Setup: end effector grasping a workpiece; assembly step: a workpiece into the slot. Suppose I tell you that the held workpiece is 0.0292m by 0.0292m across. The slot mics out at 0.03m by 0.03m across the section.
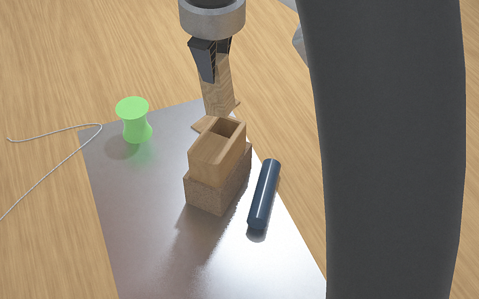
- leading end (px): (221, 110)
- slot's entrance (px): (224, 126)
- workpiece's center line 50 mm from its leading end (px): (215, 77)
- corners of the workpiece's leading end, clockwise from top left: (216, 103), (235, 106), (226, 118), (206, 115)
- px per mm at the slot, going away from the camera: 0.5
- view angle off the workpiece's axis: 57.4 degrees
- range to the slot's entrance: 67.5 cm
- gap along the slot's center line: 27.5 mm
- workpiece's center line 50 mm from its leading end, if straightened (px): (220, 81)
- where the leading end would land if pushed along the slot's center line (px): (221, 125)

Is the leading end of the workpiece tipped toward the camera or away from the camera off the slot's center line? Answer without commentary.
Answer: toward

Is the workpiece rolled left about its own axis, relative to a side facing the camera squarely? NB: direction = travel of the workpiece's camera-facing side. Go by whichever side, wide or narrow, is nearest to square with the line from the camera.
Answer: yes

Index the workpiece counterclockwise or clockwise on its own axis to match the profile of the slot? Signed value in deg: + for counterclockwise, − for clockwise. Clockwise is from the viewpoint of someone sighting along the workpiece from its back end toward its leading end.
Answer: -3.2

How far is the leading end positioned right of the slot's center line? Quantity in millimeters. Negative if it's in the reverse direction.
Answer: -3.8

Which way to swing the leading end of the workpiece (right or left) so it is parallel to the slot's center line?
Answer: left

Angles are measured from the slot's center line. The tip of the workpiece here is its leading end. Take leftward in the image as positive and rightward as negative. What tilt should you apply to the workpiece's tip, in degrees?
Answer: 6.8°
